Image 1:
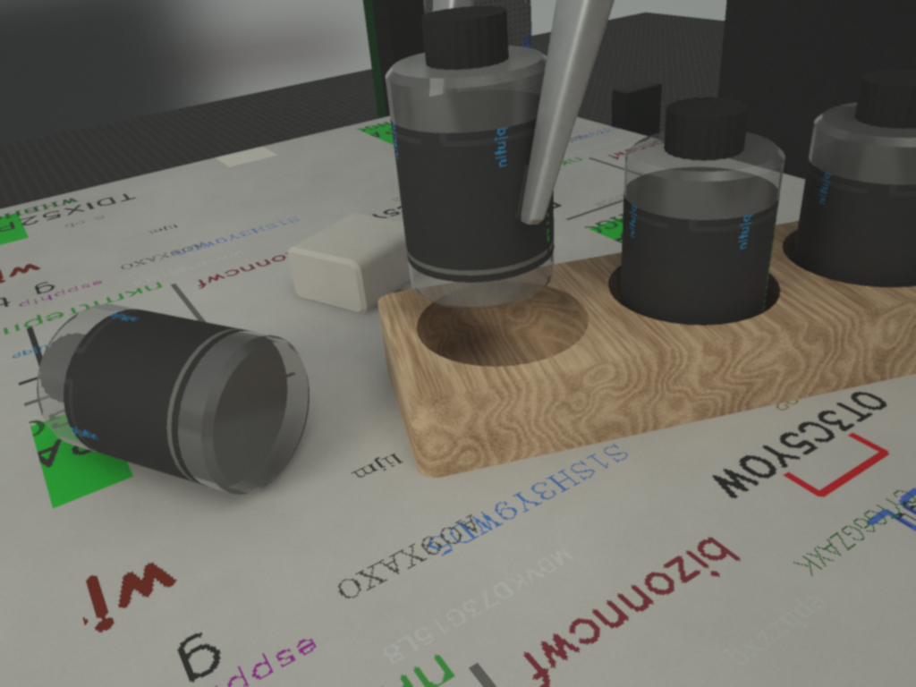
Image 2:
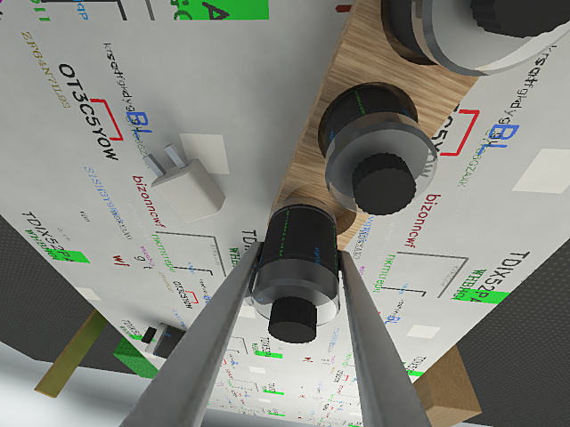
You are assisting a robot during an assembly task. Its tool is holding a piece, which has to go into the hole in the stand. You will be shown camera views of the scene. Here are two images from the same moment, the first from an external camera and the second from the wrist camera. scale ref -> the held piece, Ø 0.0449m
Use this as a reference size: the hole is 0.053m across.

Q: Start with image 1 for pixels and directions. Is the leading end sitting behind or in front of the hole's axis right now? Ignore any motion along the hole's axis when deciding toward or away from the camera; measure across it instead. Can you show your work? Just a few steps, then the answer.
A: Image 1: leading end at (482, 278), hole at (501, 320)
Image 2: leading end at (302, 220), hole at (319, 213)
Let g be the gap along the axis, d the offset away from image 1's camera, and s the offset to the right in image 1
s ≈ -5.2 mm
In image 1 it looks 13.4 mm out along the axis: 0.87 g + 0.49 d + 0.01 s = 13.4
In image 2 it looks 5.2 mm out along the axis: 0.65 g - 0.46 d - 0.61 s = 5.2
Solving: g = 10.0 mm, d = 9.7 mm
Answer: behind

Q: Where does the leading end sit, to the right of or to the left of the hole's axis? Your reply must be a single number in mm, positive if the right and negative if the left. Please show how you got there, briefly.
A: Leading end at (482, 278), hole at (501, 320)
Gap along the axis ≈ 10.0 mm
Pushed straight in, it lands at (484, 306)
Its miss has a component of 16.6 px to the left
Scale that way ≈ 3.19 px/mm
Offset = 16.6 / 3.19 = 5.2 mm
Answer: -5.2
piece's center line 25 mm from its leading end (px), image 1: (477, 202)
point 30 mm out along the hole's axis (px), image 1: (496, 229)
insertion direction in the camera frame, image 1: [0.08, 0.85, 0.51]
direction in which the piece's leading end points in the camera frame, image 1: [0.08, 0.85, 0.51]
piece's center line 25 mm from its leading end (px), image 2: (300, 247)
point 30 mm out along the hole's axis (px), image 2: (318, 244)
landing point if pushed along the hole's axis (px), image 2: (303, 211)

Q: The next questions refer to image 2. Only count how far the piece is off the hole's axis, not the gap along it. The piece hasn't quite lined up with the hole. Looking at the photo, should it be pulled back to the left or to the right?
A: It should be pulled back to the right.
